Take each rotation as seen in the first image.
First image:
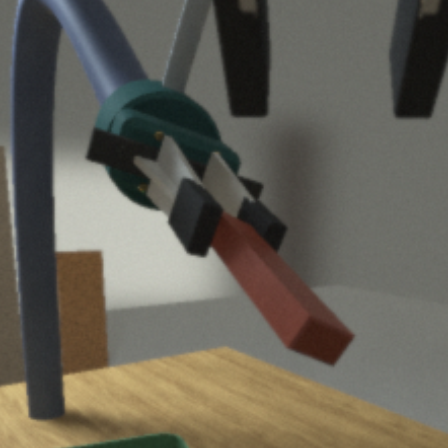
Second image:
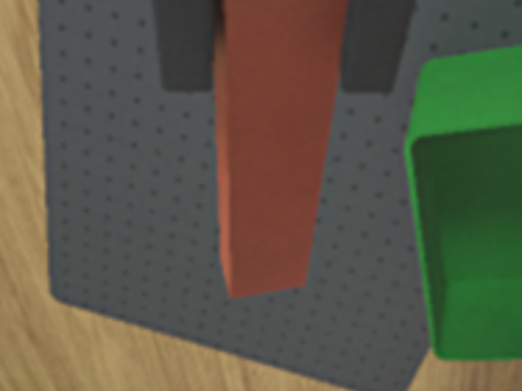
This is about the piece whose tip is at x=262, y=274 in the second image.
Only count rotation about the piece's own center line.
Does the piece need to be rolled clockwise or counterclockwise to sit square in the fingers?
Counterclockwise
